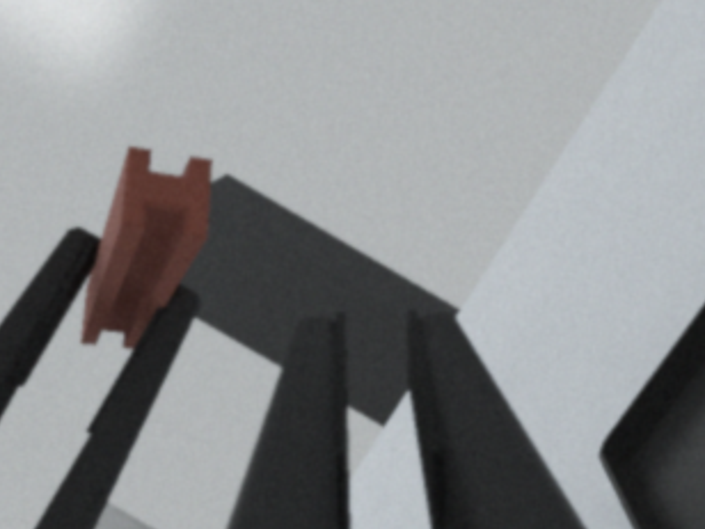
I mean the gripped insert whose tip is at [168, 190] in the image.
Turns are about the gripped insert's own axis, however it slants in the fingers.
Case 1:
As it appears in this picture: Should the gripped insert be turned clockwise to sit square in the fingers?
yes

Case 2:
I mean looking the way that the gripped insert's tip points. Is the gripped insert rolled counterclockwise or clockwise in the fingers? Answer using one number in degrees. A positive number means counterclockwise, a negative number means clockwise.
-26

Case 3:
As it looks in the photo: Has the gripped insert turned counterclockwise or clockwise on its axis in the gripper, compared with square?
counterclockwise
